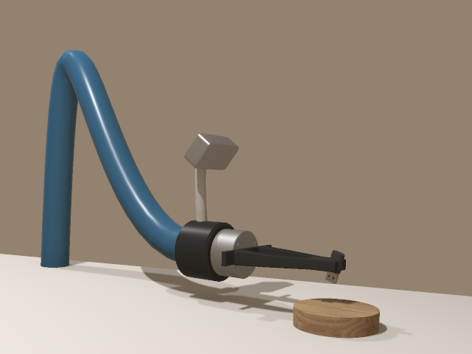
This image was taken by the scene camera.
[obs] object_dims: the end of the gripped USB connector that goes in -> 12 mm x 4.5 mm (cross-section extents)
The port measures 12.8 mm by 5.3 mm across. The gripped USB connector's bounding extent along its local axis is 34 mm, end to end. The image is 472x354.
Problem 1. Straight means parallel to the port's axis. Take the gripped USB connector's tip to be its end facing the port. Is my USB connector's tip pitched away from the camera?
Yes.
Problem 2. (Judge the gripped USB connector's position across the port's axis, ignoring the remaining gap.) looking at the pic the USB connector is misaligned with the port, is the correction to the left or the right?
to the left
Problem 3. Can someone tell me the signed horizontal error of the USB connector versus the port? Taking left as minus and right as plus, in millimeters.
+3.4 mm
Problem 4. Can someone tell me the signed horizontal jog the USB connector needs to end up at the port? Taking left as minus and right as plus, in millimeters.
-3.4 mm
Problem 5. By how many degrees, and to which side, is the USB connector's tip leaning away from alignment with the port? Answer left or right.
13 degrees, left
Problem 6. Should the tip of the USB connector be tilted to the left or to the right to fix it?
The tip should be tilted to the right.
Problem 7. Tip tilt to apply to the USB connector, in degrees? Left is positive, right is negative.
-13°
